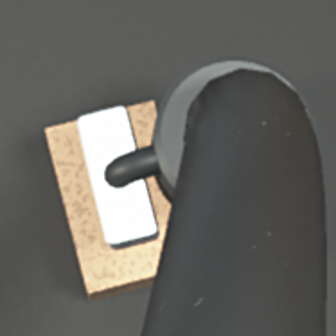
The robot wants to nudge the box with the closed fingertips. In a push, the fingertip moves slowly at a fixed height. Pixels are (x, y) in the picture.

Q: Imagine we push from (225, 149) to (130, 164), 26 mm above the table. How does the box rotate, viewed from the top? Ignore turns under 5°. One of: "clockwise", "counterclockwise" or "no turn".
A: counterclockwise
